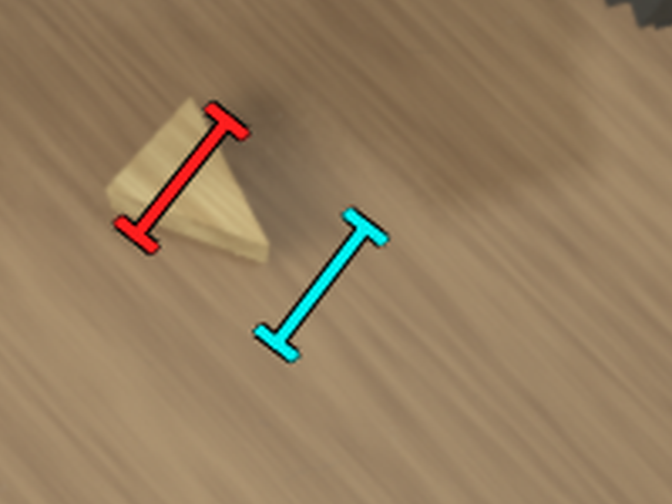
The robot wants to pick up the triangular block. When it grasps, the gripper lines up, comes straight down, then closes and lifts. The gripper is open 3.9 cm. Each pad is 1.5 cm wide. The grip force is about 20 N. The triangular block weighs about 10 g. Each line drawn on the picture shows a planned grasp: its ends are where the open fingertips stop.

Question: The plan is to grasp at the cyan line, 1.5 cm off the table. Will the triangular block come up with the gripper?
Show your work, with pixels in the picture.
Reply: Open fingertips: [276, 343] and [365, 226]
Way in: clear.
Between the pads: nothing. They close 0.9 cm to the side of it.
Answer: No
